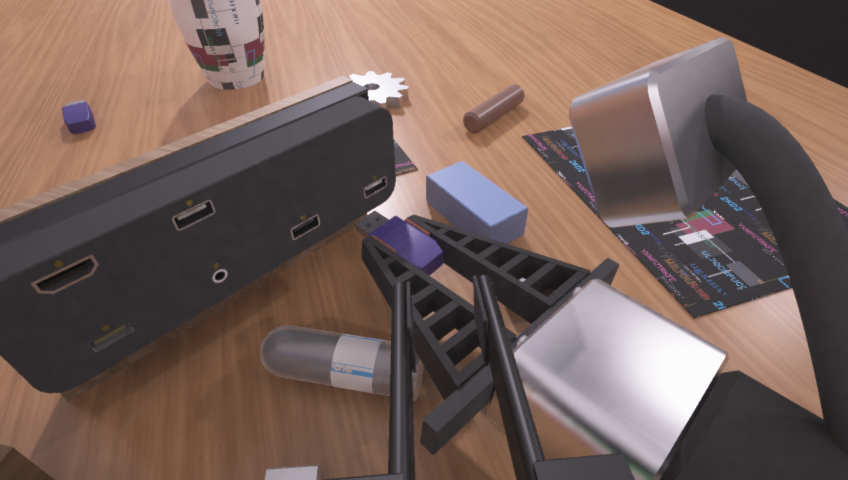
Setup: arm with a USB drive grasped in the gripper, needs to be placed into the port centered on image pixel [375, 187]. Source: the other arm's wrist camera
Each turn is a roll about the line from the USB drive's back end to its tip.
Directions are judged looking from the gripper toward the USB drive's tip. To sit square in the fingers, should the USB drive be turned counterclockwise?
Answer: No
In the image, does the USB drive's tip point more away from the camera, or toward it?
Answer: Away
